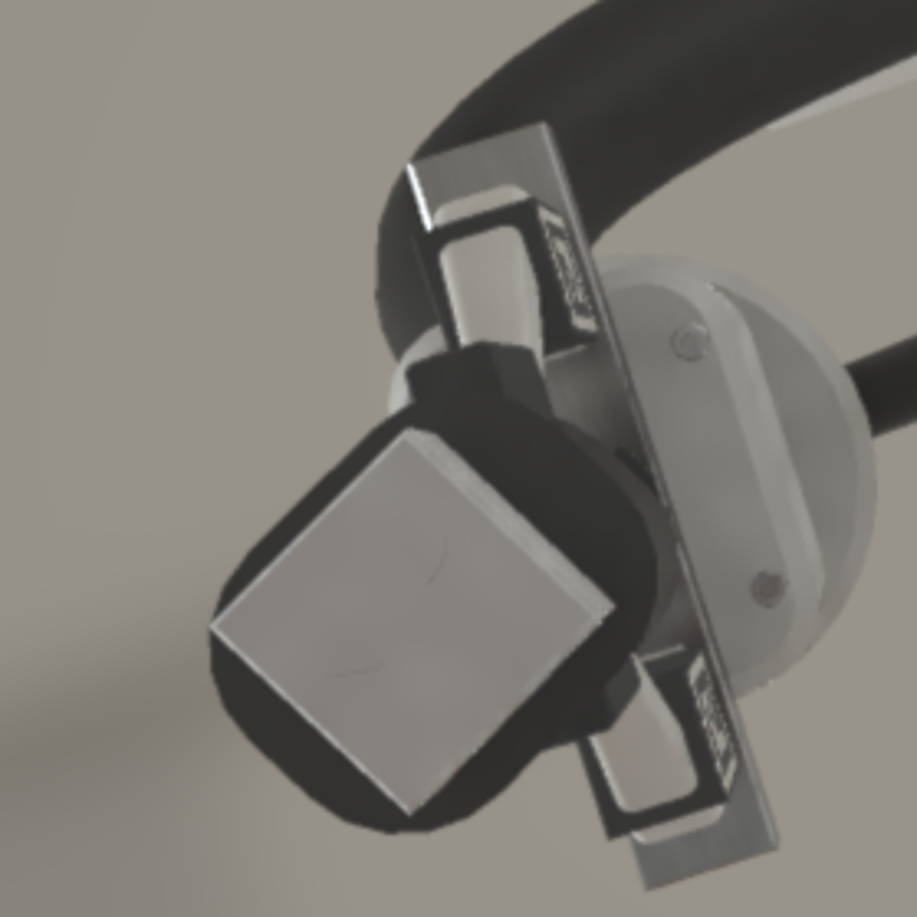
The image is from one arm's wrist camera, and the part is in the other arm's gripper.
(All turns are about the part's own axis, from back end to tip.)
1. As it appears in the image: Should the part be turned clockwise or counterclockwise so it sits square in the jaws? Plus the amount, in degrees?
28° clockwise
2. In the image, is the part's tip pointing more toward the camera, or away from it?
Toward
